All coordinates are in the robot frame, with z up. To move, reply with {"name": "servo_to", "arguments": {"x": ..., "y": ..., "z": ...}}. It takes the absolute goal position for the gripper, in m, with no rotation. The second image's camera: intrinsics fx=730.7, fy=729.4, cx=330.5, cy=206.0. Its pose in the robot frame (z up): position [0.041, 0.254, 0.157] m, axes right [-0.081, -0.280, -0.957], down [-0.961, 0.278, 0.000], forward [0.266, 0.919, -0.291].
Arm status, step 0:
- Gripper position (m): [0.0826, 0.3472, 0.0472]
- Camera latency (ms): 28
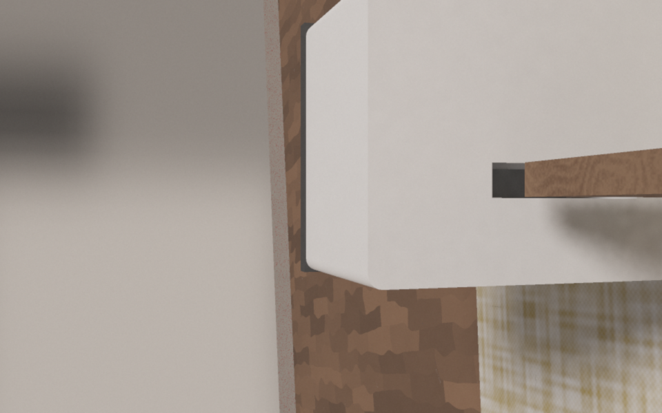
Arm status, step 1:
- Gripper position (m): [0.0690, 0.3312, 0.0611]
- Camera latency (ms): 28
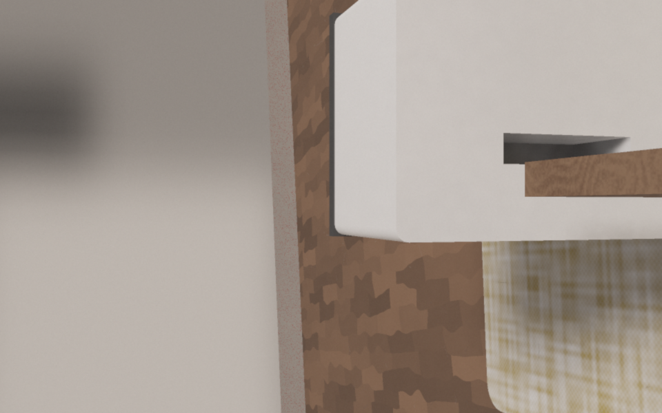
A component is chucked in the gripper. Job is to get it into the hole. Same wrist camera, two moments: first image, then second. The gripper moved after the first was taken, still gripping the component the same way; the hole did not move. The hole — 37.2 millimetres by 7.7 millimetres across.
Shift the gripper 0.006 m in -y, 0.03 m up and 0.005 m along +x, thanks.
{"name": "servo_to", "arguments": {"x": 0.0740, "y": 0.3252, "z": 0.0911}}

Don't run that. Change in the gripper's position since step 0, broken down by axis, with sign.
[-0.0136, -0.0160, 0.0139]
